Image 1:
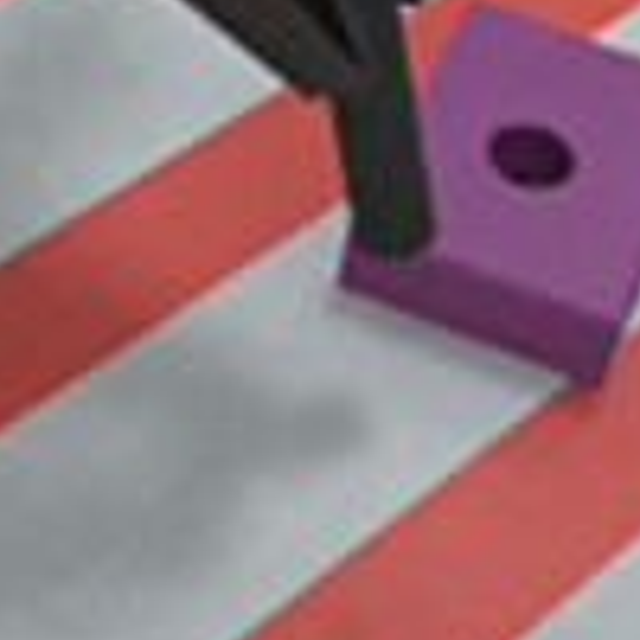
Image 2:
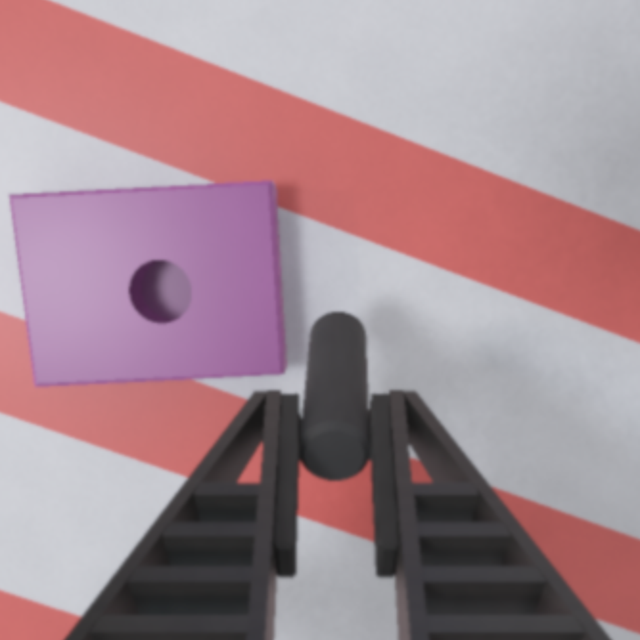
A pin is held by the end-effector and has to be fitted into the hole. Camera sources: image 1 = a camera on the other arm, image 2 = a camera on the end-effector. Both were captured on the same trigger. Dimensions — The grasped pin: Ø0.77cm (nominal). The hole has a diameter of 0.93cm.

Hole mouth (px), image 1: (531, 156)
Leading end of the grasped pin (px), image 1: (397, 239)
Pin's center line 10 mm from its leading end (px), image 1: (381, 153)
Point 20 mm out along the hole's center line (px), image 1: (571, 12)
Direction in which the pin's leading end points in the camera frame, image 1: [0.19, 0.82, 0.54]
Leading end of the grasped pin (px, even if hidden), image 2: (338, 335)
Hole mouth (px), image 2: (160, 291)
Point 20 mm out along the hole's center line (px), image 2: (127, 300)
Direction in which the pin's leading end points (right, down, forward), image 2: [0.02, -0.53, 0.85]
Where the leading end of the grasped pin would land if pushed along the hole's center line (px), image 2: (337, 328)
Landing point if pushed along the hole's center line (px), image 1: (382, 304)
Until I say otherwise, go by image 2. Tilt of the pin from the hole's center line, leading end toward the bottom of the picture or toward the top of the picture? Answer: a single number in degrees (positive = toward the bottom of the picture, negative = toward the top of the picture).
-19
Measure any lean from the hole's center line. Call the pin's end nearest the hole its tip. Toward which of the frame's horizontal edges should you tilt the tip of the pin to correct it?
Toward the bottom edge
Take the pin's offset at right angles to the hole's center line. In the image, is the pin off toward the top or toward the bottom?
Bottom
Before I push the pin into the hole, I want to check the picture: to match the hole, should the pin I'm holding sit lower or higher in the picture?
higher
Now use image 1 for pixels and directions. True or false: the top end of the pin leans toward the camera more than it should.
False
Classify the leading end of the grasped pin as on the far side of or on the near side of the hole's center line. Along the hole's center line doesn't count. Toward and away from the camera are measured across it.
Near side
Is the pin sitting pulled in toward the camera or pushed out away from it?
Pulled in toward the camera, 24.3 mm.
